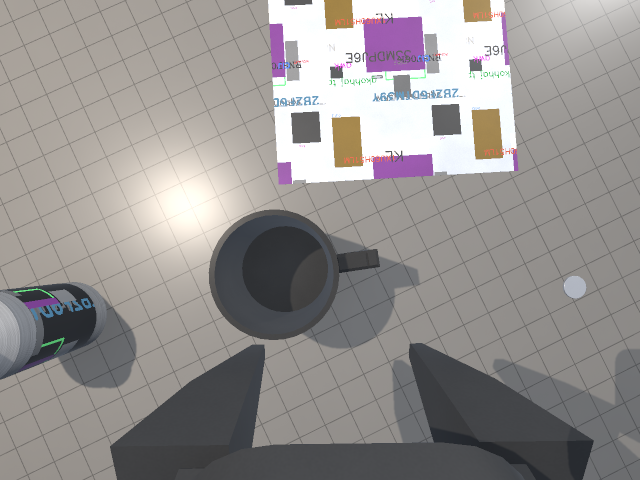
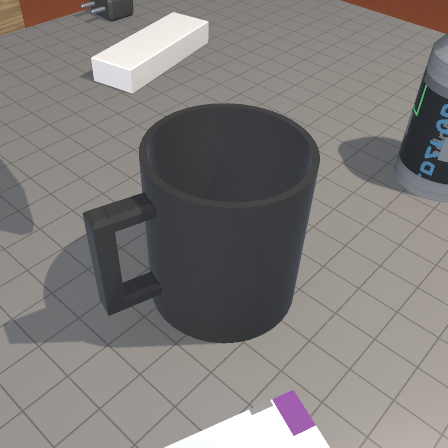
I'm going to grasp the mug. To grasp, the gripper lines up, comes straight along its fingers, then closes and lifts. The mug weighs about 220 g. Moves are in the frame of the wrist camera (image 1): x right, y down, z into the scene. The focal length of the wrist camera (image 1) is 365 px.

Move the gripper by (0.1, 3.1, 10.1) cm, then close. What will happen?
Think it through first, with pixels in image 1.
Open fingertips: (288, 351) and (376, 350)
Their height above the table: 5.3 cm
Way in: clear.
Between the pads: nothing. They close 1.6 cm to the side of it.
Answer: The fingers miss it, and close on air.
